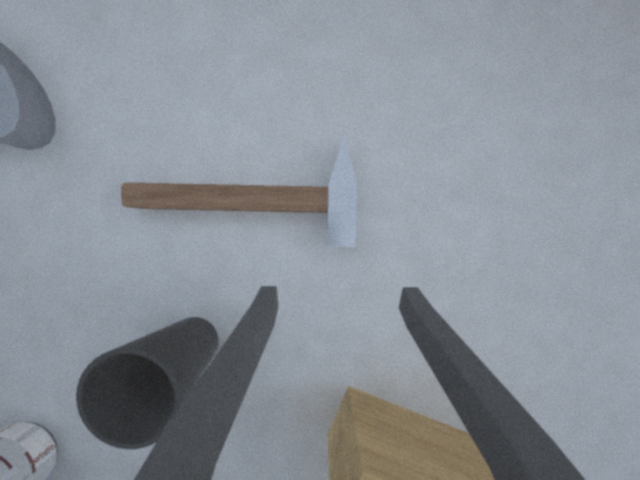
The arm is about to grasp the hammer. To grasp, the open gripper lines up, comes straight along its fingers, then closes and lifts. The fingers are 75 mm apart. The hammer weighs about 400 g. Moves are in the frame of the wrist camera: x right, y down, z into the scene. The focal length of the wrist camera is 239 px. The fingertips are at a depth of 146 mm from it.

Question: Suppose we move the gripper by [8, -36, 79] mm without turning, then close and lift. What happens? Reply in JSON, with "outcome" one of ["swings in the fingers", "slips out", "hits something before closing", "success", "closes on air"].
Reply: {"outcome": "success"}
